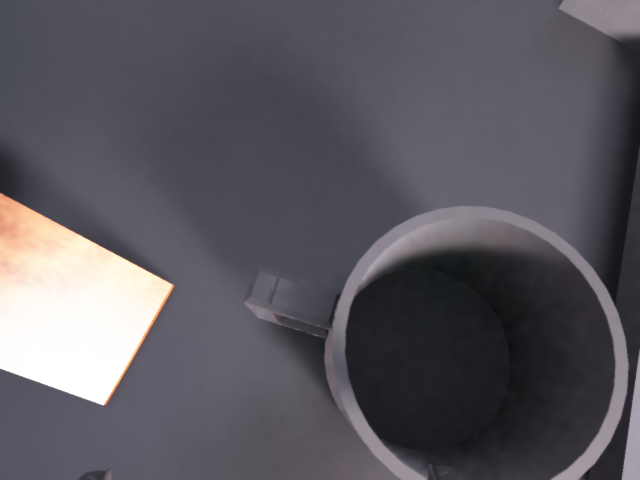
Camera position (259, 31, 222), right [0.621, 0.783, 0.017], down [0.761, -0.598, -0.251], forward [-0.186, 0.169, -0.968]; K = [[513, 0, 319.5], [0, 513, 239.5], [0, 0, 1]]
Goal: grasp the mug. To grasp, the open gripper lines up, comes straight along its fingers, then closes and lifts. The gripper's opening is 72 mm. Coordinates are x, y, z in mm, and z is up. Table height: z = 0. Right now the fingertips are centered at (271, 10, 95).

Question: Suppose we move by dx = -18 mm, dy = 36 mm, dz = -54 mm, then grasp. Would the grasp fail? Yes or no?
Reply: No
